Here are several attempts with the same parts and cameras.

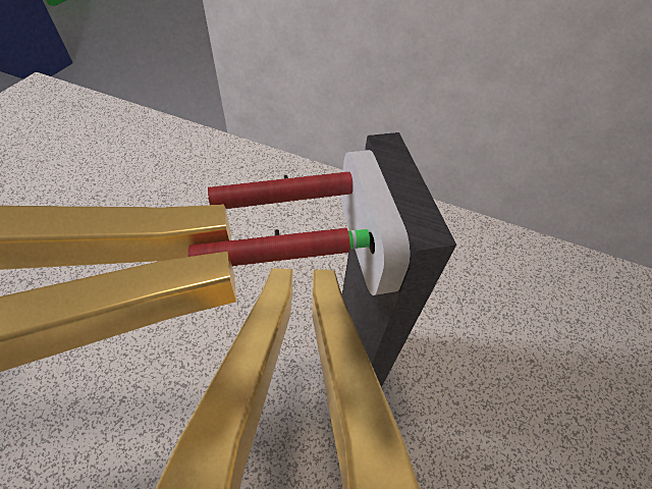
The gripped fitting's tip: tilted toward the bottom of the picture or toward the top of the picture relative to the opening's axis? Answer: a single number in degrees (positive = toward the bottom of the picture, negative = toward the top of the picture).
2
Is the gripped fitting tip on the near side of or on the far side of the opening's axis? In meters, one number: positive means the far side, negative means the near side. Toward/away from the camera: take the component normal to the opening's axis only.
0.0018
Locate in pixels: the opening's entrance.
(371, 243)
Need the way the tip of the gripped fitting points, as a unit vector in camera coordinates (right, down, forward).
[0.99, -0.11, 0.09]

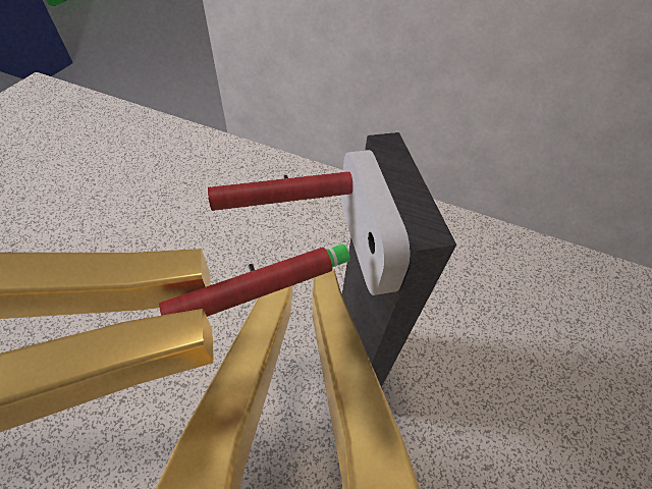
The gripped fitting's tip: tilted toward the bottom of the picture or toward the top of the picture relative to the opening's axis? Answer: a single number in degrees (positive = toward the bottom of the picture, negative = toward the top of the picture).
-11
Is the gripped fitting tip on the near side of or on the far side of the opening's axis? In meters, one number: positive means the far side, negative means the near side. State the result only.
-0.0001
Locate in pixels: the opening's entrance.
(371, 243)
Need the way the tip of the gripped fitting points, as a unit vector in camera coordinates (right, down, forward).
[0.91, -0.31, 0.27]

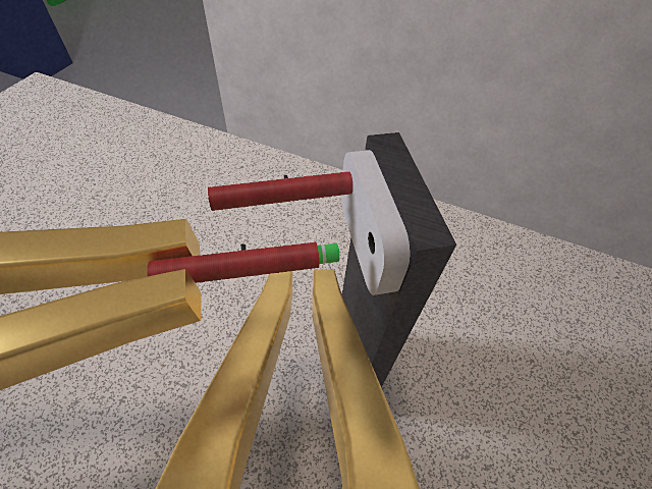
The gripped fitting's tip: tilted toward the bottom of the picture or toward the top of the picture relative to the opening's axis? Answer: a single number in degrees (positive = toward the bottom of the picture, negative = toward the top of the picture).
1
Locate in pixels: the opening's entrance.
(371, 243)
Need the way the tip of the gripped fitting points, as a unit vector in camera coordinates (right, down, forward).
[0.98, -0.11, 0.14]
